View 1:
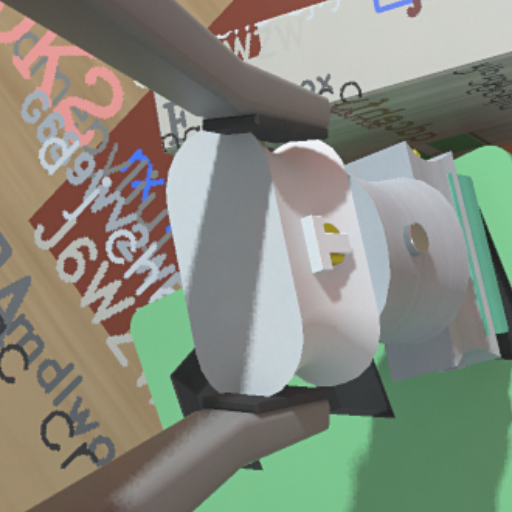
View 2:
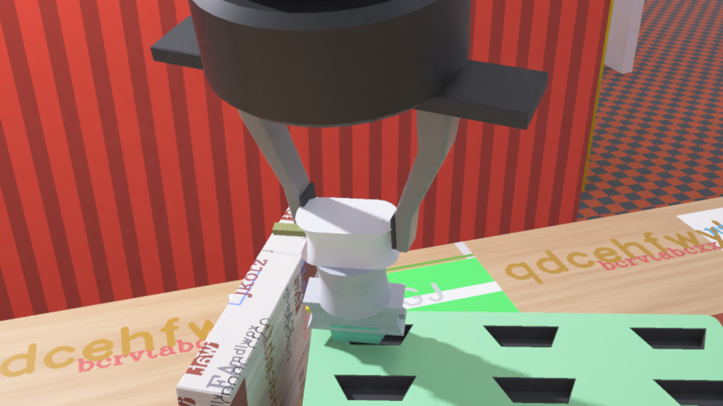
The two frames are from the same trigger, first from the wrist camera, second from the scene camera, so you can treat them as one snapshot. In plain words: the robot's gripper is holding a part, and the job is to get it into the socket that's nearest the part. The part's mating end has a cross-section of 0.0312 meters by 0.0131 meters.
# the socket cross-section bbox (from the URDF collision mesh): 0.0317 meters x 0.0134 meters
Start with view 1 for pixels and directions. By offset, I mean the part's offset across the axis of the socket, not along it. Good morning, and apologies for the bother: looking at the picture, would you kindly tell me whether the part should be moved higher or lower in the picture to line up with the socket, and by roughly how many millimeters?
Lower, by 6.6 mm
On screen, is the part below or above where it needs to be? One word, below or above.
above
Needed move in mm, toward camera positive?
2.7 mm
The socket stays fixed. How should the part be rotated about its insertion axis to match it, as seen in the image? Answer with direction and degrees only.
counterclockwise 8 degrees
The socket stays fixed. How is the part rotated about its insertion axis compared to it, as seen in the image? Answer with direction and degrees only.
clockwise 8 degrees
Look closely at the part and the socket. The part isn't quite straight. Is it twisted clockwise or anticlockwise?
clockwise
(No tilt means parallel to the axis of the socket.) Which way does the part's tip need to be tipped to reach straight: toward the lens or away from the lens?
Away from the lens, by 12°.
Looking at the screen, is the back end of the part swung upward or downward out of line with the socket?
downward
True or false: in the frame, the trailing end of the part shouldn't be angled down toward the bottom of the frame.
True
